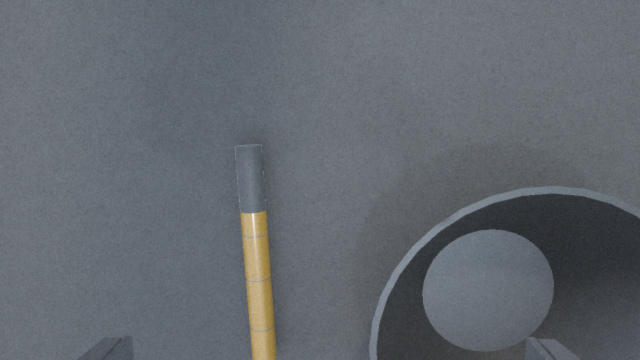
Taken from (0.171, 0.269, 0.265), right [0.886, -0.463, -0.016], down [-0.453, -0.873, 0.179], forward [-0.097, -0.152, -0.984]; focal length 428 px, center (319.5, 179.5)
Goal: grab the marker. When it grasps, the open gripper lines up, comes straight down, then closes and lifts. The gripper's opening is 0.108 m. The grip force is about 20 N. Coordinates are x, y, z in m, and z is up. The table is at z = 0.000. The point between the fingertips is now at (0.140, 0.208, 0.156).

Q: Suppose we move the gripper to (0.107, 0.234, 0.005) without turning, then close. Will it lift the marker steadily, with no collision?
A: Yes

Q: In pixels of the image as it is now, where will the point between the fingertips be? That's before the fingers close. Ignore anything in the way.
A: (261, 200)

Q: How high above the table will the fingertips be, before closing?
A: 0.005 m

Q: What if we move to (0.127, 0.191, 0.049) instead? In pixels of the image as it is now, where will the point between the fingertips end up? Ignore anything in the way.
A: (322, 271)
